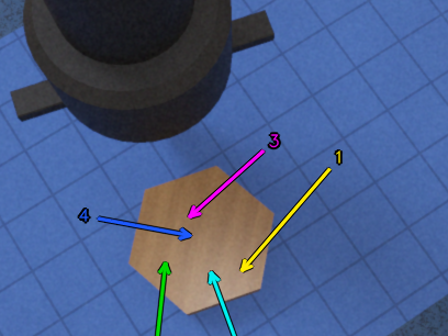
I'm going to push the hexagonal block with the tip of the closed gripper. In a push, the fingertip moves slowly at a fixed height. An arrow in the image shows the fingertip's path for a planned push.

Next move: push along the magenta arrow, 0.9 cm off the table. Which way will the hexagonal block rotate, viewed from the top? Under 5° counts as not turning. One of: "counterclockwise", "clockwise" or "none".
counterclockwise
